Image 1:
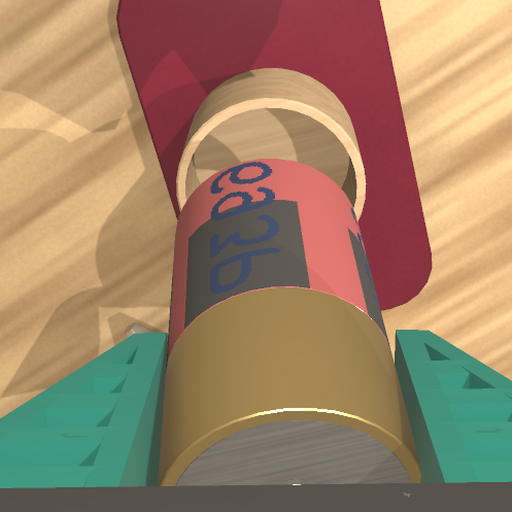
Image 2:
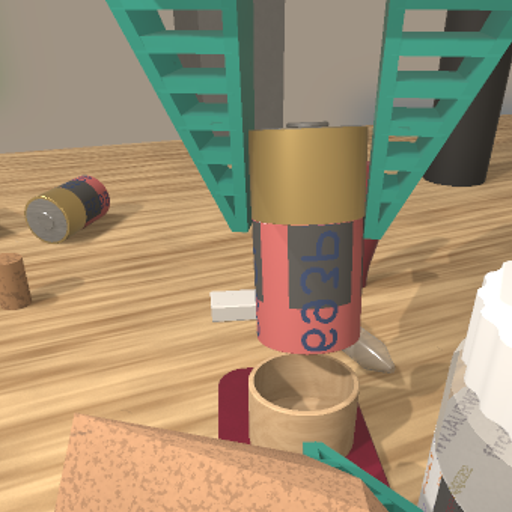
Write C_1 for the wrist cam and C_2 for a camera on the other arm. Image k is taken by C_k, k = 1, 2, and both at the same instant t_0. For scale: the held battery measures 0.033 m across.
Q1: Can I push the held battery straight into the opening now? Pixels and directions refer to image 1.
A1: Not yet. Tilt the held battery's back end 4 deg to the left and 8 deg nearer to the camera, pivoting on its tip. Move the held battery 1 mm to the right and 3 mm nearer to the camera. Then push it straight in.
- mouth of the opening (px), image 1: (271, 190)
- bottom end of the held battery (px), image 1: (267, 238)
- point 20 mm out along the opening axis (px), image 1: (270, 232)
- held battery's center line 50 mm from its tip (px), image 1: (286, 444)
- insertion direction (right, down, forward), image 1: [-0.01, -0.37, 0.93]
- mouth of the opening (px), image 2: (303, 379)
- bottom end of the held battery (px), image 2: (308, 335)
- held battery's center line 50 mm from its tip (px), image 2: (307, 170)
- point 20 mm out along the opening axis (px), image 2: (306, 327)
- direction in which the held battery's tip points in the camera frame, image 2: [0.03, 0.91, 0.41]
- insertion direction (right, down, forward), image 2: [0.00, 0.84, 0.54]
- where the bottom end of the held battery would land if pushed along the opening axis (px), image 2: (306, 374)
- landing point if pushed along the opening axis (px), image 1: (268, 205)

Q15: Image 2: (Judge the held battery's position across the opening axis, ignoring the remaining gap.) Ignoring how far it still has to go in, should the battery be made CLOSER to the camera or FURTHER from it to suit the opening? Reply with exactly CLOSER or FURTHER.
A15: CLOSER

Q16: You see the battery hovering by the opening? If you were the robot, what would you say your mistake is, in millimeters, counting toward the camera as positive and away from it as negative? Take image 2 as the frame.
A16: -3 mm

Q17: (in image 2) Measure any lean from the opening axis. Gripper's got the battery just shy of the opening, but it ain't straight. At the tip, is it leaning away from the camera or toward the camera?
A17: Toward
